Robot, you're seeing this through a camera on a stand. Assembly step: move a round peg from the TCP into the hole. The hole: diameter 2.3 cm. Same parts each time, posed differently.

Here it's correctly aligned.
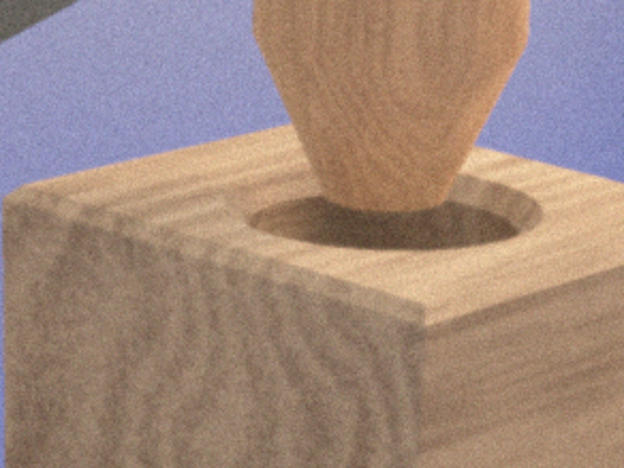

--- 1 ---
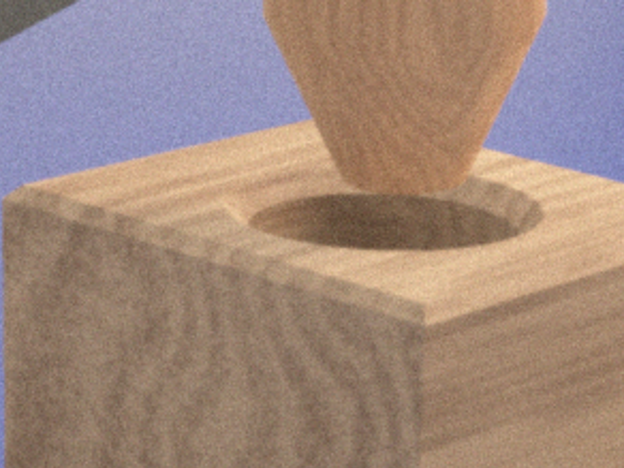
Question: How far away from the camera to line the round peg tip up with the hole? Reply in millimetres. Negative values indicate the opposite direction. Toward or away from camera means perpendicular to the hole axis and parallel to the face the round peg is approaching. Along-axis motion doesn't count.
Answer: +5.3

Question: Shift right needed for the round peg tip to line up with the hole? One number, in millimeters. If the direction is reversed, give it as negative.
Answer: -1.6

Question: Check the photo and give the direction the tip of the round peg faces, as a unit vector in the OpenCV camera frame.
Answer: [0.00, 0.93, 0.37]

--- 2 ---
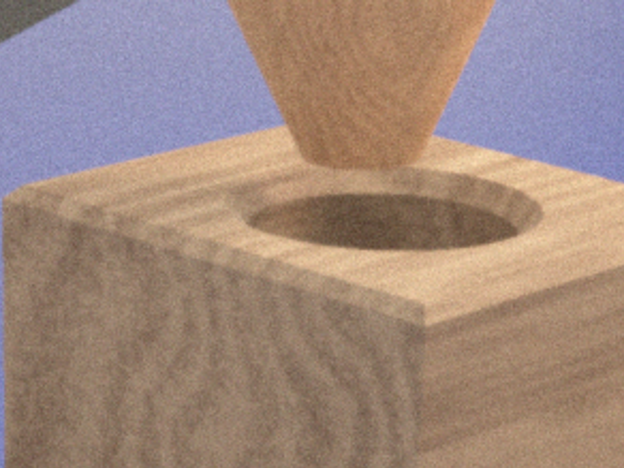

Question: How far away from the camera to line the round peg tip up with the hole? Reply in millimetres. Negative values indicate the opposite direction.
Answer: -4.0

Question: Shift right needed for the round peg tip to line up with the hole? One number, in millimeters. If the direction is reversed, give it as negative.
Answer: +2.0

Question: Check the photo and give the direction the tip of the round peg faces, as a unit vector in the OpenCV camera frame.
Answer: [0.00, 0.94, 0.35]

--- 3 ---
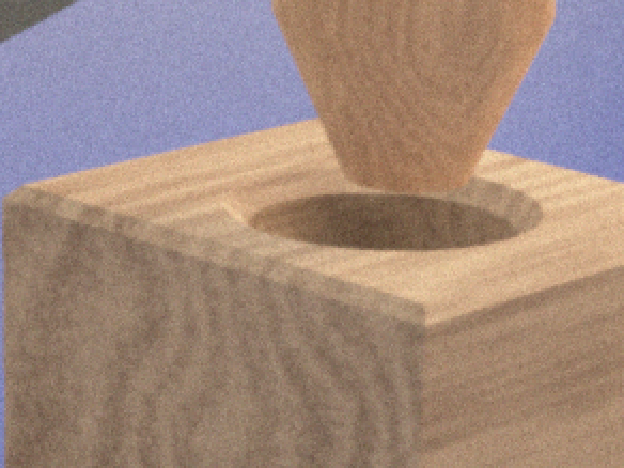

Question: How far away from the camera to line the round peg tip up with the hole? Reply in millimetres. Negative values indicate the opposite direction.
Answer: +6.5

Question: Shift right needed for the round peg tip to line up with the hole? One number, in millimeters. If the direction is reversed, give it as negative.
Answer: -1.8

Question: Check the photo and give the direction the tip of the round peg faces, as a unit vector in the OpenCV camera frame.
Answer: [-0.04, 0.93, 0.36]

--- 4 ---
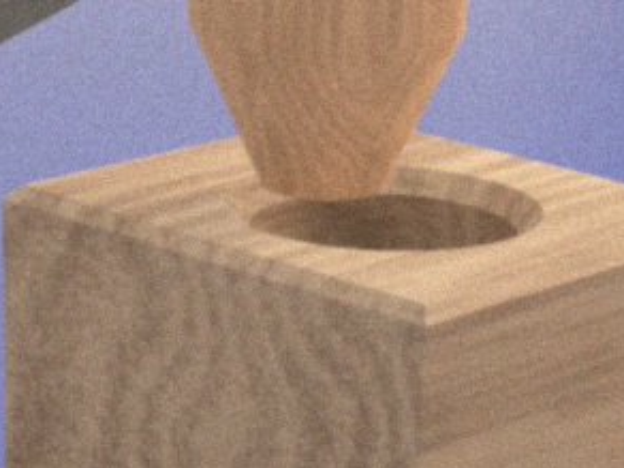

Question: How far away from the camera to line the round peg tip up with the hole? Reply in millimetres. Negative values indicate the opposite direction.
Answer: +1.7

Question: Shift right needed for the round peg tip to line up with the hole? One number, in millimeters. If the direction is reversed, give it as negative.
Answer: +5.2

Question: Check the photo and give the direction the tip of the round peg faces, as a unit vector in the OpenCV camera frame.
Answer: [-0.04, 0.93, 0.36]
